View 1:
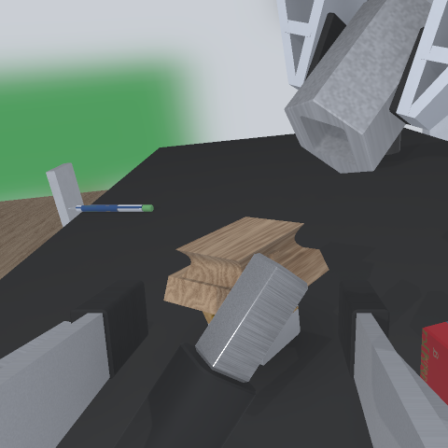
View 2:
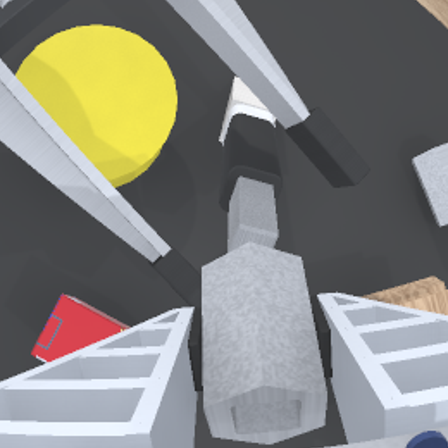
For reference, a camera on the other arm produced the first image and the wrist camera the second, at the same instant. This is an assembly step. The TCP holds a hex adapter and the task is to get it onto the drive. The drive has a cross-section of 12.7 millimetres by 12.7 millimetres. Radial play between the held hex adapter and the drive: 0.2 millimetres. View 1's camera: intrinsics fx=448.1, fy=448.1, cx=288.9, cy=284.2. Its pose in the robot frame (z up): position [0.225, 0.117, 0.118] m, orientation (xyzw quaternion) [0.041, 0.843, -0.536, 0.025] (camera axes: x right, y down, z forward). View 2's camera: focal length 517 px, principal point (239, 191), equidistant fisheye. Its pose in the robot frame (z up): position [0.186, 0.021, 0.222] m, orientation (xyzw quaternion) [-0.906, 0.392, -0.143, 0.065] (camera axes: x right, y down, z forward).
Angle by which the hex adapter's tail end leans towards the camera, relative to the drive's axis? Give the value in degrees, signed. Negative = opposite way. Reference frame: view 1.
-8

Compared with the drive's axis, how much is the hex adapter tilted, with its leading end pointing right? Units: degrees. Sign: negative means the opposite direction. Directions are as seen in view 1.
-2

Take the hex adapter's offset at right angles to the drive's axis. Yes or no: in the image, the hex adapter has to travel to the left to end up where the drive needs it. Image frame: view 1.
No

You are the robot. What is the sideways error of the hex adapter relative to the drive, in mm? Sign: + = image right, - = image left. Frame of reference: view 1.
-7.8 mm

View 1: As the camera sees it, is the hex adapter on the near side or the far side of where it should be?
the near side

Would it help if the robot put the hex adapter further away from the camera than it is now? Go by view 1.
Yes

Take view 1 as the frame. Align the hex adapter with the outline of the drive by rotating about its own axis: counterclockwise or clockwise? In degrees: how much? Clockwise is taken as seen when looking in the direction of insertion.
22° clockwise
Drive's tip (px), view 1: (283, 267)
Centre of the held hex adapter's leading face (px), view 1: (328, 140)
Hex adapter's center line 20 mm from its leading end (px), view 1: (372, 79)
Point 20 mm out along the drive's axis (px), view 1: (323, 204)
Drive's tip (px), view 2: (252, 247)
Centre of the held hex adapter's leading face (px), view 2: (253, 280)
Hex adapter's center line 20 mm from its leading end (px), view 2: (260, 350)
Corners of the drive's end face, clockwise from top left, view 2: (240, 228), (275, 237), (263, 264), (230, 256)
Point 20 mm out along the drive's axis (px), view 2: (254, 291)
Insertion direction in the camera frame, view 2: [0.00, -0.51, 0.86]
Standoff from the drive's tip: 31.3 mm
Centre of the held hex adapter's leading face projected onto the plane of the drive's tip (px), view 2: (250, 209)
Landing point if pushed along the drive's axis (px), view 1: (258, 249)

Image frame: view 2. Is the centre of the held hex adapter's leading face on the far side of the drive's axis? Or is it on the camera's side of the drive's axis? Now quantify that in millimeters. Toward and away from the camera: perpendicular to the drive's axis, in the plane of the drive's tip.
13.4 mm to the camera's side

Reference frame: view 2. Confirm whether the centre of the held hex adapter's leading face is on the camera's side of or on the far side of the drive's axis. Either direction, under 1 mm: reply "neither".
Camera's side
